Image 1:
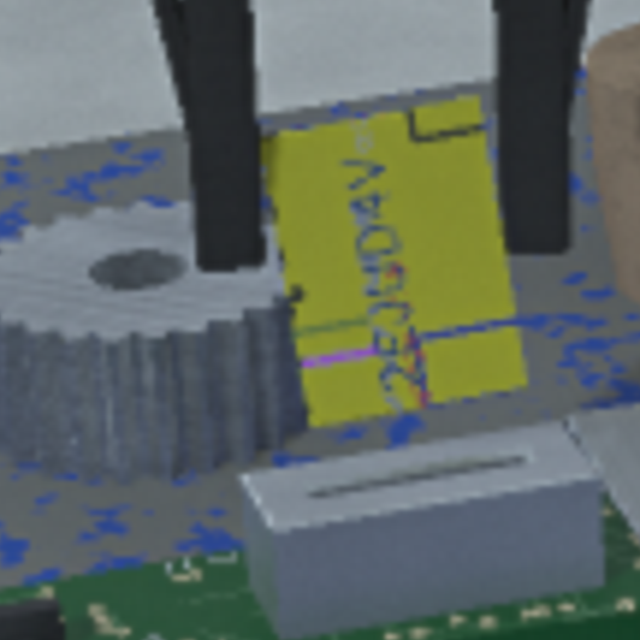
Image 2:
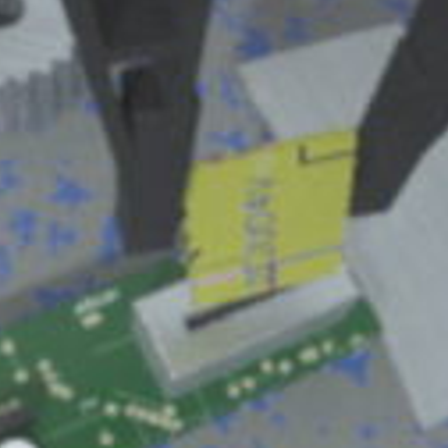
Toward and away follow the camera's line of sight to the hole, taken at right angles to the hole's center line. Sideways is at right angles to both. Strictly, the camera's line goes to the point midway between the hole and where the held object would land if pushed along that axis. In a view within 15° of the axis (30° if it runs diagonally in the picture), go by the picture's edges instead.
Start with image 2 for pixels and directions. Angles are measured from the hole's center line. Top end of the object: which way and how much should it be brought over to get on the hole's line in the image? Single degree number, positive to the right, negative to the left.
13°

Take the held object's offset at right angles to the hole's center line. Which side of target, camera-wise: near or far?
Near.

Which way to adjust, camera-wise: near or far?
Far.

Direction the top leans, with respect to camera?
Away from the camera.

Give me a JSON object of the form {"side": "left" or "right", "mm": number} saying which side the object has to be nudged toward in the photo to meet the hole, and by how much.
{"side": "left", "mm": 1.5}

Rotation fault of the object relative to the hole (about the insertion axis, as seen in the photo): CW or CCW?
CW

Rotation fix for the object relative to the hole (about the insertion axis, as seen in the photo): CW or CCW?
CCW
